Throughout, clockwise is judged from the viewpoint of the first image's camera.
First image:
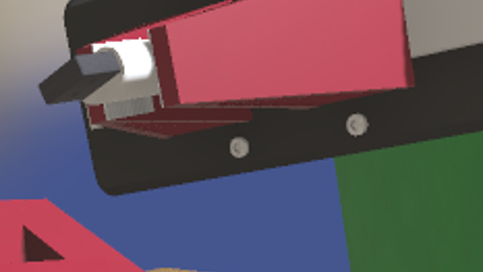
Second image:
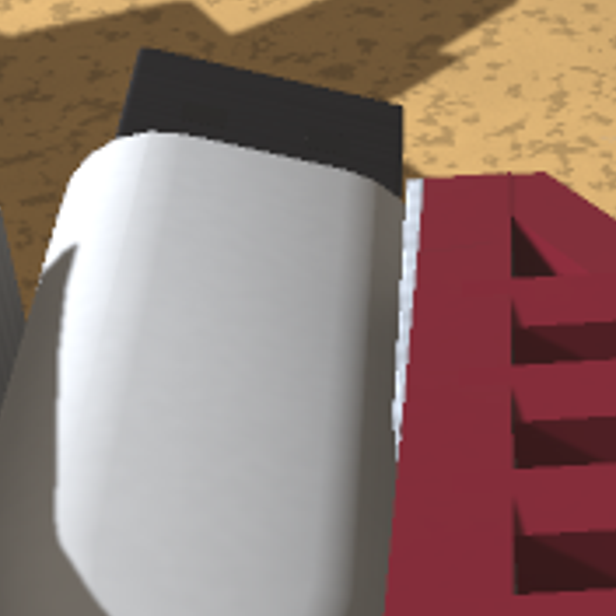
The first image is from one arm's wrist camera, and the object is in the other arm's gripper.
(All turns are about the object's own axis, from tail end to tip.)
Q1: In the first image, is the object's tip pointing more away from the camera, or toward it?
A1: toward

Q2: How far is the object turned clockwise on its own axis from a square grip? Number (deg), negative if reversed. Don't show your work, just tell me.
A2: -18.0
